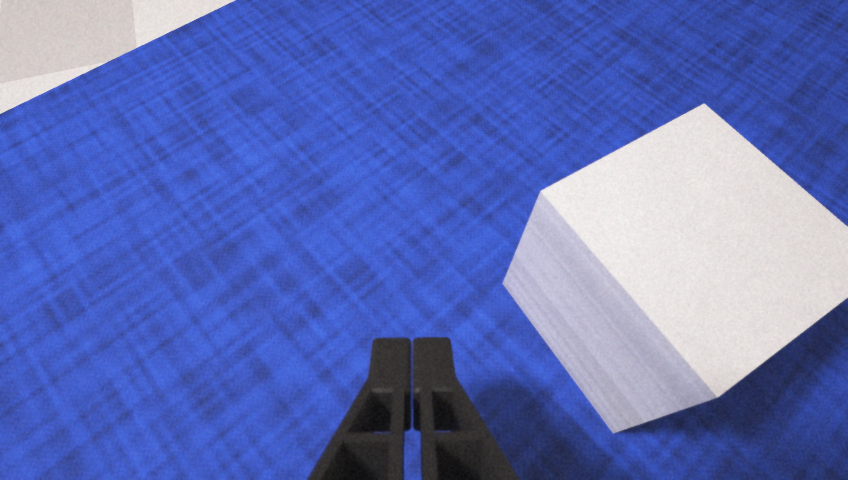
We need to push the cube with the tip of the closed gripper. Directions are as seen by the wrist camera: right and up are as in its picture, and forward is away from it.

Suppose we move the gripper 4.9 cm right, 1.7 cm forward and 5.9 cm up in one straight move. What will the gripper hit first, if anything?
The cube
